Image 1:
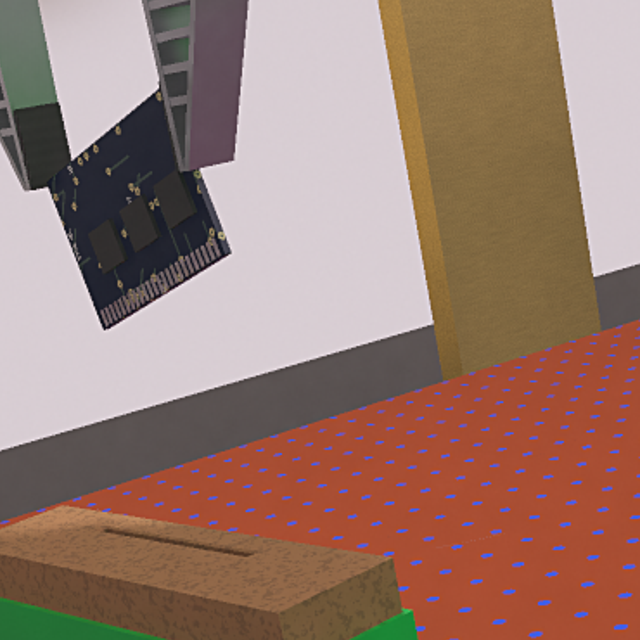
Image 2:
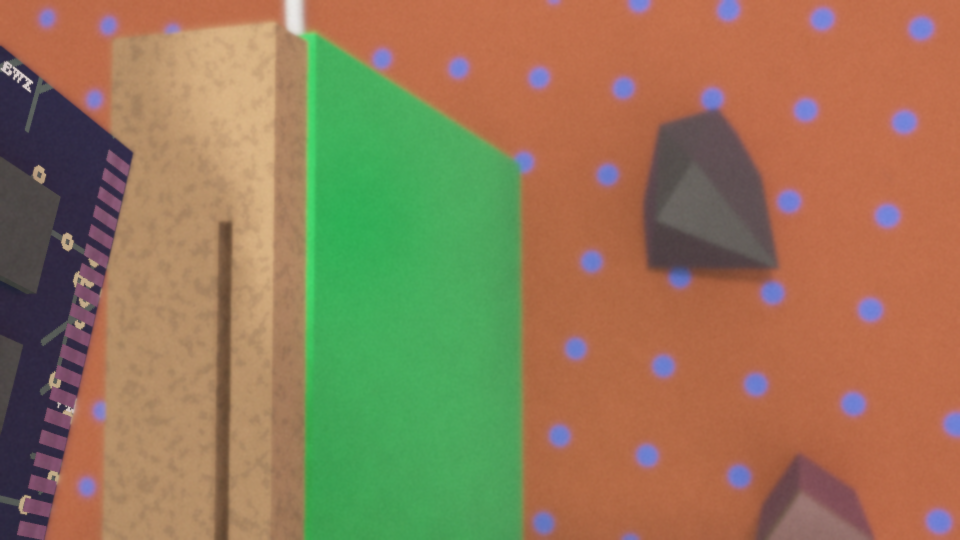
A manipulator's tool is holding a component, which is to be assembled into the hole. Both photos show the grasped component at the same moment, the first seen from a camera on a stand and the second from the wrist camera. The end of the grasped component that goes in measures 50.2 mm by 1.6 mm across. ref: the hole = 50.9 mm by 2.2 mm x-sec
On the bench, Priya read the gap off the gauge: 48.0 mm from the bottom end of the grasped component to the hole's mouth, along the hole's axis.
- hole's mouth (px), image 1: [172, 540]
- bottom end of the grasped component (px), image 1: [164, 294]
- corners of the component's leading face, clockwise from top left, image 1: [104, 330], [224, 256], [230, 254], [110, 328]
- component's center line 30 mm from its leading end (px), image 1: [110, 156]
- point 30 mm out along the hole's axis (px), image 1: [141, 397]
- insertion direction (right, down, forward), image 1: [0.18, 0.96, 0.21]
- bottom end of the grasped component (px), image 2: [73, 391]
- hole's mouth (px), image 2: [221, 398]
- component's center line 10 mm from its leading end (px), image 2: [1, 362]
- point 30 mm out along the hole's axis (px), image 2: [83, 413]
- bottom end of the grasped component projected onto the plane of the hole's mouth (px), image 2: [302, 374]
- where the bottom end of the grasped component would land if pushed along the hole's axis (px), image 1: [211, 518]
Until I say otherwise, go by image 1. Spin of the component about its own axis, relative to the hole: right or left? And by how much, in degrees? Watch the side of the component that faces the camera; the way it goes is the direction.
left, 1 deg
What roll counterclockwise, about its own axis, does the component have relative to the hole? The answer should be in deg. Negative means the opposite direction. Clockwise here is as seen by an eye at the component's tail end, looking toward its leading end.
-1
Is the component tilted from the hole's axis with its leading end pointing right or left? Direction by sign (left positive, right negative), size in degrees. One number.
-9
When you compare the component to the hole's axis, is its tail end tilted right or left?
left
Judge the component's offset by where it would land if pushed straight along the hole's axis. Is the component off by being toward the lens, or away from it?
Away from the lens, 10.0 mm.
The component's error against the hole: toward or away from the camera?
Away
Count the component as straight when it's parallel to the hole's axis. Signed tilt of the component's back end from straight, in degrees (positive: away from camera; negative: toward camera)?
+15°
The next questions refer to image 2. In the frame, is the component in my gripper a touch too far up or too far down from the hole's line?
up
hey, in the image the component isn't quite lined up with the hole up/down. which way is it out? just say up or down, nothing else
up
